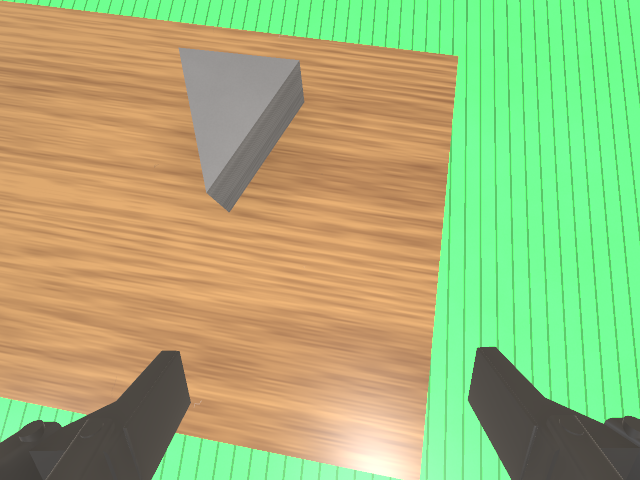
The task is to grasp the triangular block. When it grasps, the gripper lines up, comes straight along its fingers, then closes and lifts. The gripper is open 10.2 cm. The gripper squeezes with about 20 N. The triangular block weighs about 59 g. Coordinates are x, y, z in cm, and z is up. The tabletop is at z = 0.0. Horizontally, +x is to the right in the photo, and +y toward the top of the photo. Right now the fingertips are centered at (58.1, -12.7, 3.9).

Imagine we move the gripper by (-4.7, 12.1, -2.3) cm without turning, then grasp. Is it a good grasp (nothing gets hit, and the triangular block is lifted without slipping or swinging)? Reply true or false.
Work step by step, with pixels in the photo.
Open fingertips: (138, 116) and (333, 110)
Their height above the table: 1.6 cm
Way in: clear.
The fingers overlap it by 2.3 cm from their tips.
Width at the pads: 4.8 cm
Once gripped, the pads press on it about 25° from head-on.
Weight: about 59 g
Center of mass: (238, 116)
The pads can hold that.
Answer: true
